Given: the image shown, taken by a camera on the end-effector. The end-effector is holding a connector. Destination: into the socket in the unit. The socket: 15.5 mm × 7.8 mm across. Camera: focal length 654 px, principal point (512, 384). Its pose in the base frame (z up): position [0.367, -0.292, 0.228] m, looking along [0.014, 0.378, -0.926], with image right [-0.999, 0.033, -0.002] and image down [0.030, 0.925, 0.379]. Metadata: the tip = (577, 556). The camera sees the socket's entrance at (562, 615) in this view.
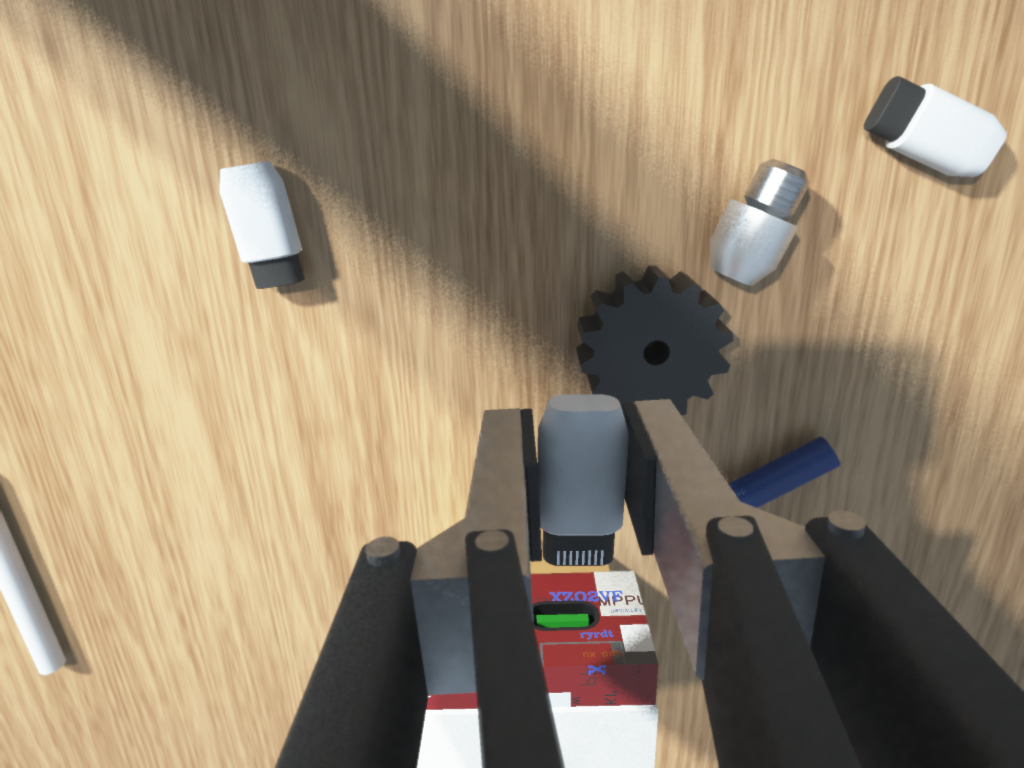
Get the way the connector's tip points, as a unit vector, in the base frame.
[0.03, 1.00, 0.03]
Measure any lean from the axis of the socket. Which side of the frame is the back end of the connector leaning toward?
Right
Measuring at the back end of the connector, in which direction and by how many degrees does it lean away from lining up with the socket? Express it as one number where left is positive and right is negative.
-2°
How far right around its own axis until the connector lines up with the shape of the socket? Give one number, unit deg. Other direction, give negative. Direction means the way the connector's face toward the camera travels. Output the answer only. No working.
-1
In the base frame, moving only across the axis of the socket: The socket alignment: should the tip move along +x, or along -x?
+x
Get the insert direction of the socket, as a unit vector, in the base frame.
[0.00, 1.00, 0.00]
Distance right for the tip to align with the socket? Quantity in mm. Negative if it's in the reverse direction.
-3.4
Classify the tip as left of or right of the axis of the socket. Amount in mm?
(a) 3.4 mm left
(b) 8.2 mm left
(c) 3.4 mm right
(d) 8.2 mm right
c
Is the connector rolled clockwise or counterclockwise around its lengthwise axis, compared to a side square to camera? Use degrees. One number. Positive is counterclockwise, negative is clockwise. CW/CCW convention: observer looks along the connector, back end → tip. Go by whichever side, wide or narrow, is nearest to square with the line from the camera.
+7
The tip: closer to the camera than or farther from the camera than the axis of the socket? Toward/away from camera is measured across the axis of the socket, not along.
Closer
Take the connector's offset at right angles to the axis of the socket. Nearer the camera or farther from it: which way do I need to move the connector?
Farther from it.
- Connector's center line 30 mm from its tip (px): (583, 429)
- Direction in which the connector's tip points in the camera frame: [0.00, 0.94, 0.35]
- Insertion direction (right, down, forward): [0.03, 0.93, 0.38]
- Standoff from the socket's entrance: 21.3 mm
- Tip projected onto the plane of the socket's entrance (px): (577, 633)
